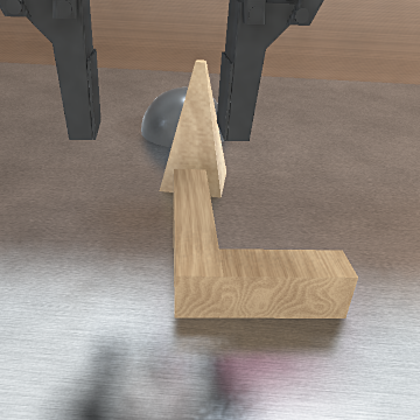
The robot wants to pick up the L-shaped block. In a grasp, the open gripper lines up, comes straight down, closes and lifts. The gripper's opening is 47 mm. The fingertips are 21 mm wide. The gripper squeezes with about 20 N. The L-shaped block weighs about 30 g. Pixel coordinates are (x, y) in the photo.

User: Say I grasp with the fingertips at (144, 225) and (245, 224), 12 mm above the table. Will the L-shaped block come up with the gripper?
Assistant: Yes
